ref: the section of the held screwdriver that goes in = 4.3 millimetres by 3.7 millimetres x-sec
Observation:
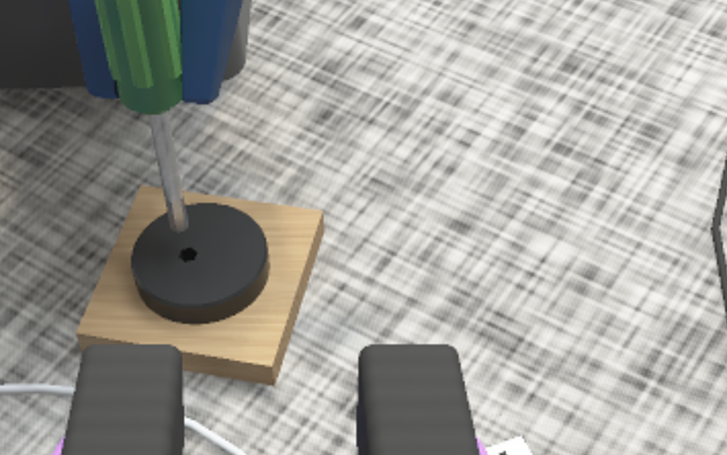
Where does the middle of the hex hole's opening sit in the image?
[188, 254]
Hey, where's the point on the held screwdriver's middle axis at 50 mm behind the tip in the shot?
[146, 51]
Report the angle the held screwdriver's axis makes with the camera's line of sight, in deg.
47.9 degrees
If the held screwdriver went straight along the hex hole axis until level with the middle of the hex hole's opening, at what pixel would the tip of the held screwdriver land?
[184, 249]
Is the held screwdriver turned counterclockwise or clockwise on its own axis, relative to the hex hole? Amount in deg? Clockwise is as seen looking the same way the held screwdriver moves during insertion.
Unclear from this view: probably between 23.0 degrees clockwise and 12.0 degrees counterclockwise. A closer look or another angle would help.
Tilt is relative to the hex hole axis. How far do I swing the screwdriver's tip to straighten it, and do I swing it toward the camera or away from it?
5.8°, away from the camera
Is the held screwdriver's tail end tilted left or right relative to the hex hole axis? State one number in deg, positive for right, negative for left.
1.0
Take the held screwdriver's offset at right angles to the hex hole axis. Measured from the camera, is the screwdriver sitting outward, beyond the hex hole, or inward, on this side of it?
Outward
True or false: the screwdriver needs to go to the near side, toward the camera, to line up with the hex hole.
True
